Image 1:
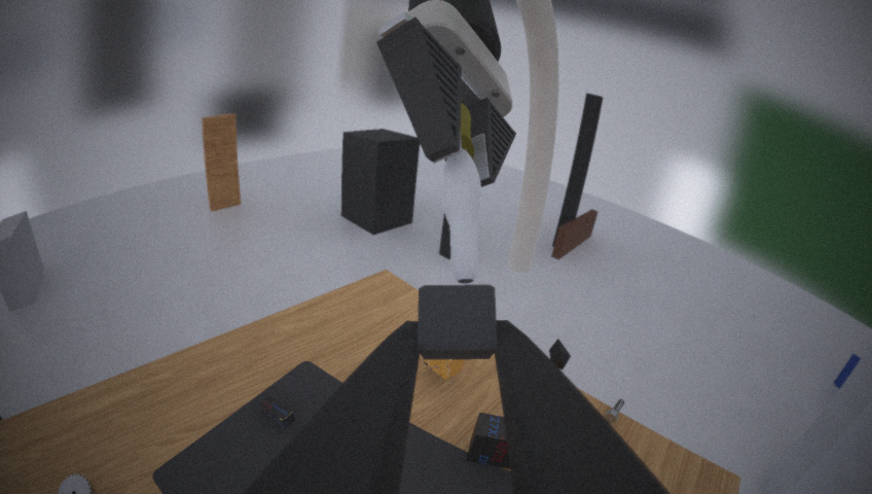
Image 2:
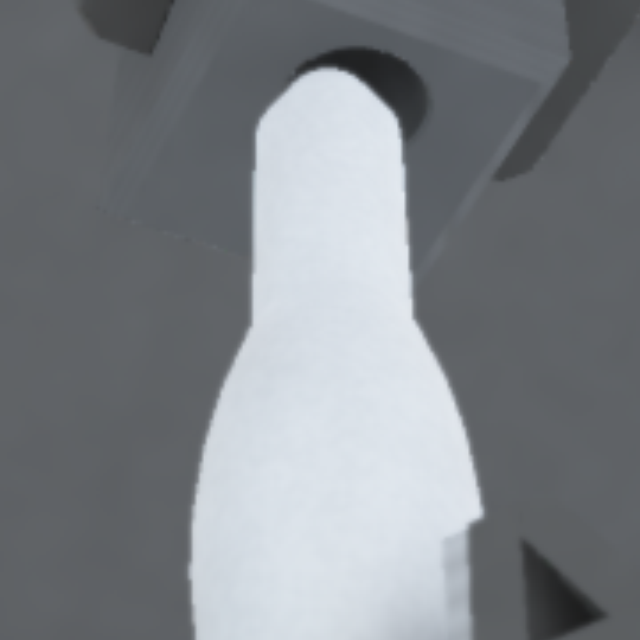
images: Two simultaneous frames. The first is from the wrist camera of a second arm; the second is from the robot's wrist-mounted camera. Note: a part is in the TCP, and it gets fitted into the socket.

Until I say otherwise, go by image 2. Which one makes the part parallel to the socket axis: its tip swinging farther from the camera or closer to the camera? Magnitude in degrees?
1° closer
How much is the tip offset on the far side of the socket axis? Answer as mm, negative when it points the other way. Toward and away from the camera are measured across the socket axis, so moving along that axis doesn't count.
-3.3
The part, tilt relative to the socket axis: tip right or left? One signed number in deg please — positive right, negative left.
-2
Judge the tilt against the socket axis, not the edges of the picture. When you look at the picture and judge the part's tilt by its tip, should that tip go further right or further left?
The tip should go further right.
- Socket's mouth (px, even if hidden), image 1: (456, 291)
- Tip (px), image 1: (465, 281)
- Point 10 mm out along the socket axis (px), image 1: (456, 265)
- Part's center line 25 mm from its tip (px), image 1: (462, 219)
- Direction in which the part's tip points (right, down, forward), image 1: [0.01, 0.92, -0.39]
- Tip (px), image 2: (327, 101)
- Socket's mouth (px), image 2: (356, 106)
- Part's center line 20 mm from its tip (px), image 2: (332, 306)
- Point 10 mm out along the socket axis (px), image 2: (356, 201)
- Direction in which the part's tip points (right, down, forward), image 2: [-0.08, -0.55, 0.83]
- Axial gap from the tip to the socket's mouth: 3.2 mm
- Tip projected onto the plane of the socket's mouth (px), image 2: (327, 72)
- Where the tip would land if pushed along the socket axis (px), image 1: (465, 289)
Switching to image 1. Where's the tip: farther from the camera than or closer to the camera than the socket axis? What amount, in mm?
2.0 mm closer
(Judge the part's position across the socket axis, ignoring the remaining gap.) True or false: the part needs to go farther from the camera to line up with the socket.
True
